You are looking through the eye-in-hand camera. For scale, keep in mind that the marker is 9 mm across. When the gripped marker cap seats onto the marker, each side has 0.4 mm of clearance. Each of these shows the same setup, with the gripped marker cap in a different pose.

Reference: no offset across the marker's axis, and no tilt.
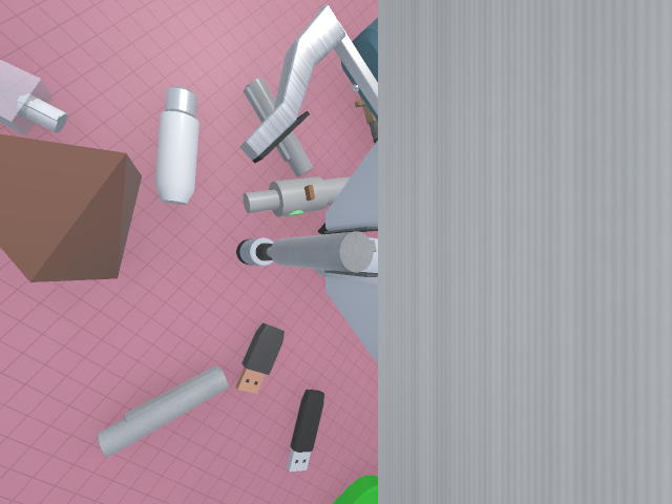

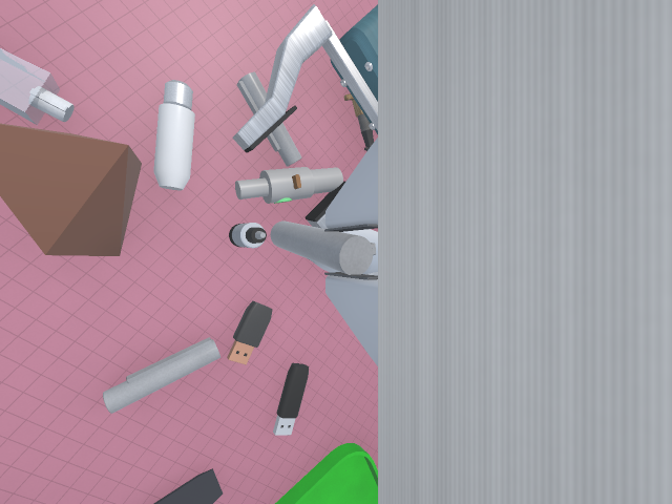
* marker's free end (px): (263, 235)
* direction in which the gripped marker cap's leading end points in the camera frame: [-0.52, -0.16, 0.84]

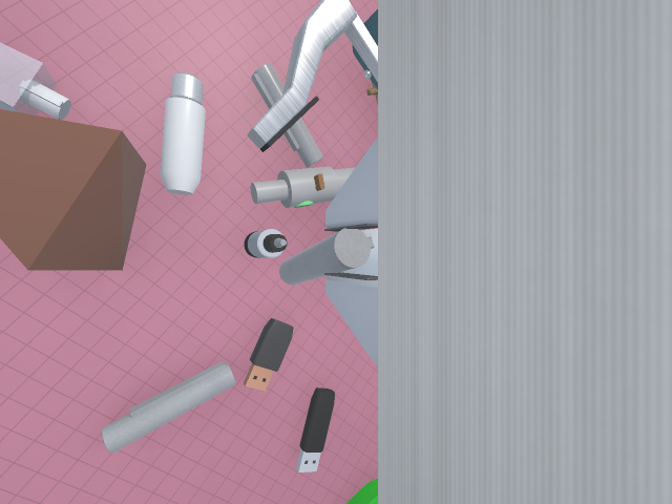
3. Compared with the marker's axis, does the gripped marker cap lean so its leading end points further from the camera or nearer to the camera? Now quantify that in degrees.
4° further
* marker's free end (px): (283, 242)
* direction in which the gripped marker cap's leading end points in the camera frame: [-0.43, 0.18, 0.88]

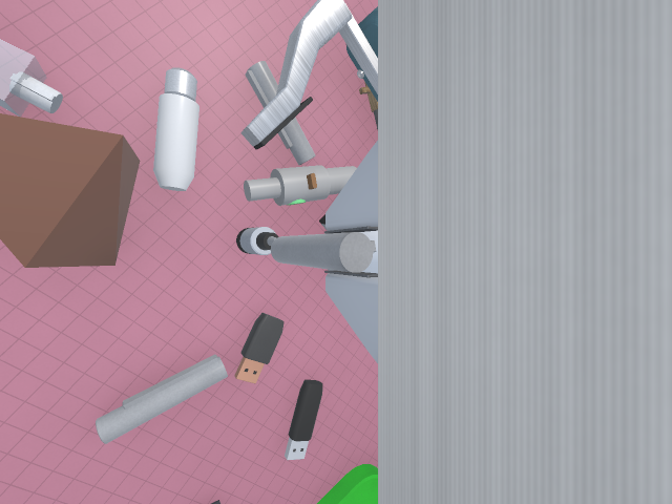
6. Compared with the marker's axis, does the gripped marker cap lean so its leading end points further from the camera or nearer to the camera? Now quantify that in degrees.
0°
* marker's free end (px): (276, 241)
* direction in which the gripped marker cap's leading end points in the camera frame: [-0.52, -0.02, 0.85]
